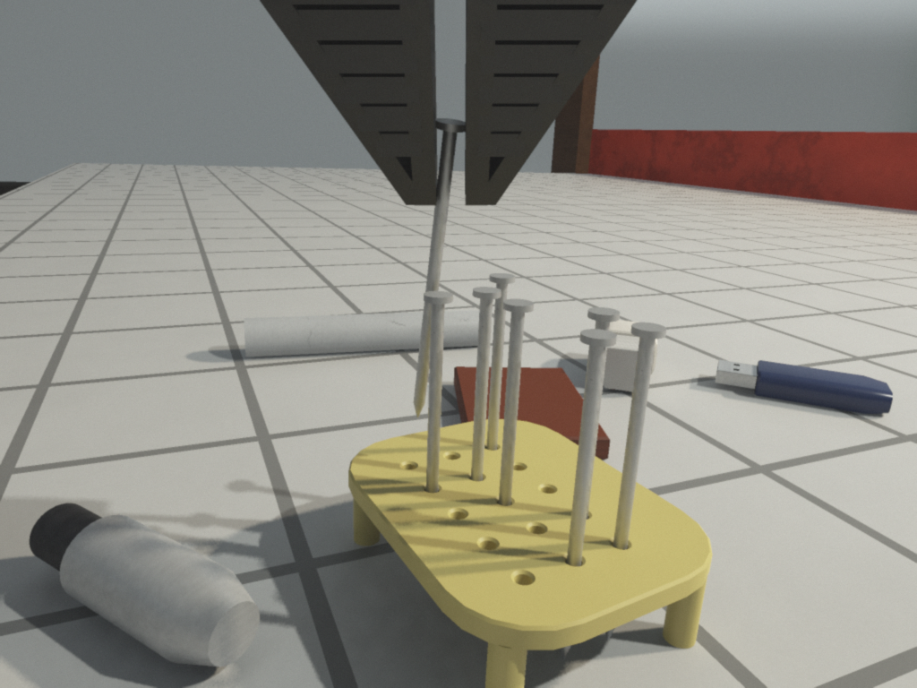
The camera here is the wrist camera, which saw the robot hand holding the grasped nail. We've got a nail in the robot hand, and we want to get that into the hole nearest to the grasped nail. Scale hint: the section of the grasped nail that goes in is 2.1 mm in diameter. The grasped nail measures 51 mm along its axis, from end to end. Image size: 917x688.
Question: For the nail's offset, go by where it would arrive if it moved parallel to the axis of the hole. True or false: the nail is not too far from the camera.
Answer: False

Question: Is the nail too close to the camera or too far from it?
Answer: Too far

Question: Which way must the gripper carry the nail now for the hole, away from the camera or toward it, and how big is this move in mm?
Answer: Toward the camera, 1.4 mm.

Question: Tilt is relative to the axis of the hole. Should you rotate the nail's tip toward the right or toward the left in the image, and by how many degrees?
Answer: Toward the right, 4.2°

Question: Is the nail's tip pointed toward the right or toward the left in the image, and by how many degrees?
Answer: Toward the left, 4.2°

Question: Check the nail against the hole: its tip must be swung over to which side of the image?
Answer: Right

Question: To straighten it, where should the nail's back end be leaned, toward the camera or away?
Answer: It should be leaned away from the camera.

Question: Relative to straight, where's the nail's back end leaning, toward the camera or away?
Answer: It's leaning toward the camera.

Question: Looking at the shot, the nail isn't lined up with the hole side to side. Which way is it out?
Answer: Right

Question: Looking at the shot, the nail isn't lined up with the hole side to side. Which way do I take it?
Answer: Left

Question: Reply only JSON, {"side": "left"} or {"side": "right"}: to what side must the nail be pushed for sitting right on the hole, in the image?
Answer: {"side": "left"}
